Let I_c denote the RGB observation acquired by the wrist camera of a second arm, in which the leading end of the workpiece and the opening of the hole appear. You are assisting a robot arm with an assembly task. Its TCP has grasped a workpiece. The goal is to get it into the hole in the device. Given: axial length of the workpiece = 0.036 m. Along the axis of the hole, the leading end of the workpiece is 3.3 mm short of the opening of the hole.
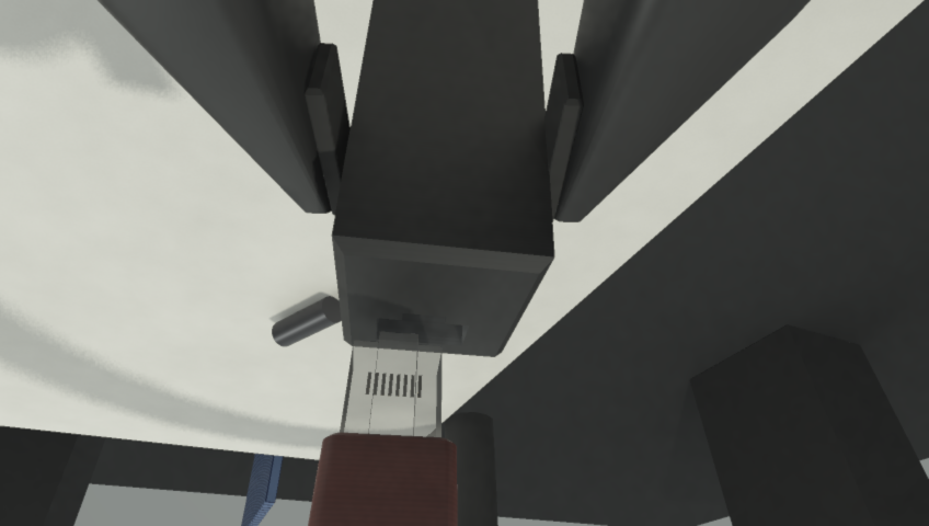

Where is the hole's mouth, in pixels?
(421, 332)

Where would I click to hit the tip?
(396, 357)

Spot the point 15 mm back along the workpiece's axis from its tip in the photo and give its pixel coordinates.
(388, 462)

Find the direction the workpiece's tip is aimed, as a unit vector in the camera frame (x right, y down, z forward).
[-0.02, -0.70, 0.72]

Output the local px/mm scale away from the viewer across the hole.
2.9

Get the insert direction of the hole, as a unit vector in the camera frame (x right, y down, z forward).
[0.03, -0.86, 0.51]

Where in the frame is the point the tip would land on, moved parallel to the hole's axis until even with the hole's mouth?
(399, 334)

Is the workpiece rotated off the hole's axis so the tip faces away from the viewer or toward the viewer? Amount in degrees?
away, 16 deg

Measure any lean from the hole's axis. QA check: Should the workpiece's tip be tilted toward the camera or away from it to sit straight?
The tip should be tilted 16° toward the camera.

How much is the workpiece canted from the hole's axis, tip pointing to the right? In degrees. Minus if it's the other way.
-1
